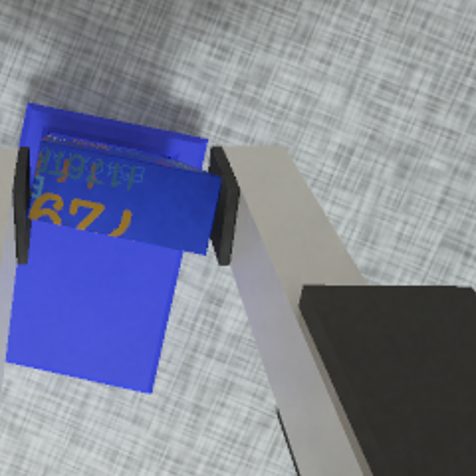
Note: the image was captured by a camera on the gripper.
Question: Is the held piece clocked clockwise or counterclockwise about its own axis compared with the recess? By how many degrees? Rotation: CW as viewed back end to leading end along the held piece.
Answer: 0 degrees

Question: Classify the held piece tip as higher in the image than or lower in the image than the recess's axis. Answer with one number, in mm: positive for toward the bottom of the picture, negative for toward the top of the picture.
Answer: -1

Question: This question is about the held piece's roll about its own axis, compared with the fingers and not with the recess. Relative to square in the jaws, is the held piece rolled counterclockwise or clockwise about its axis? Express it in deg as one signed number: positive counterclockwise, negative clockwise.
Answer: -12

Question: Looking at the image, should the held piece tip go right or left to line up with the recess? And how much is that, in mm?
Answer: 0 mm
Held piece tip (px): [106, 173]
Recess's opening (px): [104, 172]
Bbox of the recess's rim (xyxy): [37, 132, 172, 213]
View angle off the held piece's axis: 6 degrees

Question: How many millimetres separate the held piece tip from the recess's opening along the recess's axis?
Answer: Can't tell exactly from nearly end-on: roughly 0 to 17 mm. A side view would settle it.
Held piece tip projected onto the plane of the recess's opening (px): [104, 170]
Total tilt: 0 degrees
